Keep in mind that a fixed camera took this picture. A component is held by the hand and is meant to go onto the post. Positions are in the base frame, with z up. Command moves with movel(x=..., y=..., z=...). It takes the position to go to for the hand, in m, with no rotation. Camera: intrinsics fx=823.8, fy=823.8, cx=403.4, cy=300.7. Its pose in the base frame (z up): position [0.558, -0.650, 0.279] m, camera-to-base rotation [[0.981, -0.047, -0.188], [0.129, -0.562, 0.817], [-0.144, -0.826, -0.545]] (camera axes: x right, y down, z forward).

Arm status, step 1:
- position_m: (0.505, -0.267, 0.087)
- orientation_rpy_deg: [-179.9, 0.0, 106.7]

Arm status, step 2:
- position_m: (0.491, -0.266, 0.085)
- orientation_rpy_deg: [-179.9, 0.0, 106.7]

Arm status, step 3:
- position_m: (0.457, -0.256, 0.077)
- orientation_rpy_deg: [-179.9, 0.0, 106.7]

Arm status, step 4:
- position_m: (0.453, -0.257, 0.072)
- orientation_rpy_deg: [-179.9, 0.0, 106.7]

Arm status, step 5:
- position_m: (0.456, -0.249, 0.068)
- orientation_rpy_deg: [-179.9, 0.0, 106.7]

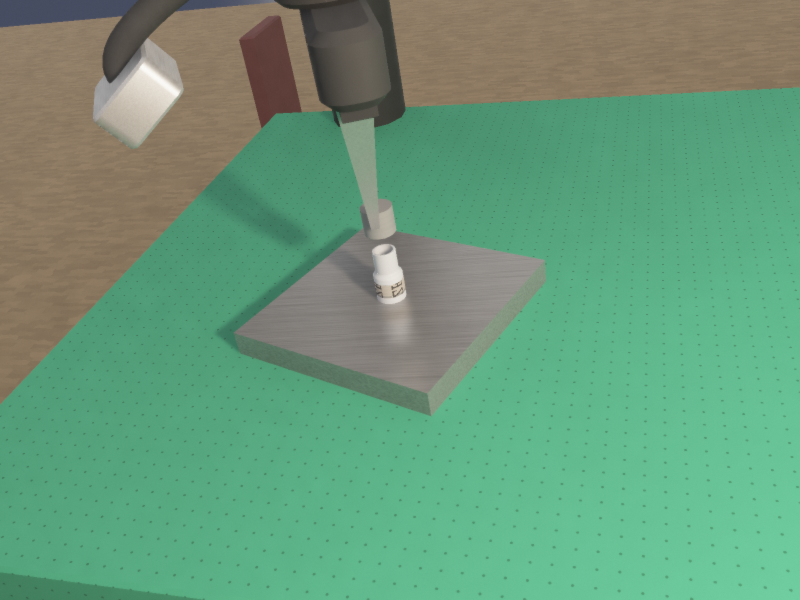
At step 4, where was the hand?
(0.453, -0.257, 0.072)
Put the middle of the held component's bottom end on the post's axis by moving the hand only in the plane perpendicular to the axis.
movel(x=0.456, y=-0.249, z=0.068)
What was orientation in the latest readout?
[-179.9, 0.0, 106.7]
